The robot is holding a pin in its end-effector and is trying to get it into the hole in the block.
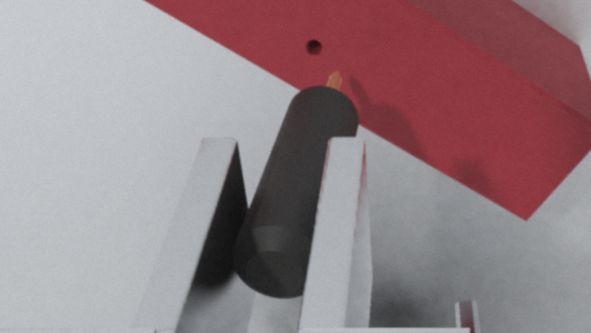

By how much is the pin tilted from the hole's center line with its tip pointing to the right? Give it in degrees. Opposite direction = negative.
2.9
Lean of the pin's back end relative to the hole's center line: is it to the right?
No
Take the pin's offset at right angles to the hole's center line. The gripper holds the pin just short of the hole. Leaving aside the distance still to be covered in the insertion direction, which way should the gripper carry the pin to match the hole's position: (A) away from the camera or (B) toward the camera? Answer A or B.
B
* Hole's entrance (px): [314, 48]
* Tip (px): [337, 71]
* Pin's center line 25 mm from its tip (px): [313, 147]
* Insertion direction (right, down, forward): [0.00, -0.60, 0.80]
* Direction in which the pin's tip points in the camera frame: [0.05, -0.59, 0.81]
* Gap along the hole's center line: 4.5 mm
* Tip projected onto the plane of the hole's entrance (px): [340, 59]
